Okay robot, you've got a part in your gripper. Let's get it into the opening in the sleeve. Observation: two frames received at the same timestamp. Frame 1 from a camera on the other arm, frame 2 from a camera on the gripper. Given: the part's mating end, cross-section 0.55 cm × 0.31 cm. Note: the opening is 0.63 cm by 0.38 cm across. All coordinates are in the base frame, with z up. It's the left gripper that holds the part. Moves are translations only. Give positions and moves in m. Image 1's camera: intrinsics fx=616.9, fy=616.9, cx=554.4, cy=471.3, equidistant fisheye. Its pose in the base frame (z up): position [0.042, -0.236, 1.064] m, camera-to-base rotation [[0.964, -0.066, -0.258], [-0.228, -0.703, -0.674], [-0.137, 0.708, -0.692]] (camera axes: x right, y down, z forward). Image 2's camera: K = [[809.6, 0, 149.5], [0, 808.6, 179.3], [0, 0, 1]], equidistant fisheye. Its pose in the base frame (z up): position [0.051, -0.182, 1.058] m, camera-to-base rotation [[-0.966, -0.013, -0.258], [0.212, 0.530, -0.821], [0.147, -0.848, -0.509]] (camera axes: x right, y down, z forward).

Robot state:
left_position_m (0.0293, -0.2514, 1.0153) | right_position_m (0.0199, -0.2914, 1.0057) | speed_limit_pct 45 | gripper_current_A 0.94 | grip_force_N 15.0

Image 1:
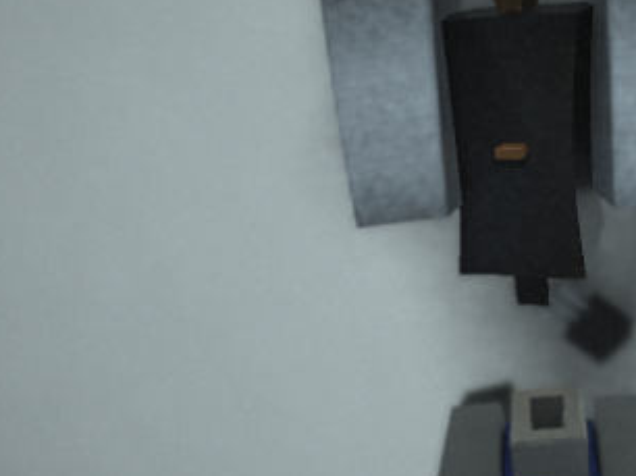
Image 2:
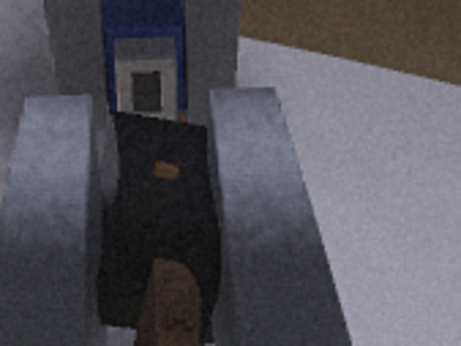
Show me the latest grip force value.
15.0 N
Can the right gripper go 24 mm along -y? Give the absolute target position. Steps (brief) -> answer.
Now at (0.0199, -0.2914, 1.0057)
Move by (0.0000, -0.0240, 0.0000)
x: 0.0199 + 0.0000 = 0.0199
y: -0.2914 - 0.0240 = -0.3154
z: 1.0057 + 0.0000 = 1.0057
Final answer: (0.0199, -0.3154, 1.0057)
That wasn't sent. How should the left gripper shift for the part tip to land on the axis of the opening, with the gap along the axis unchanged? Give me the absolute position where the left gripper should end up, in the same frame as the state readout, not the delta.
(0.0290, -0.2515, 1.0139)
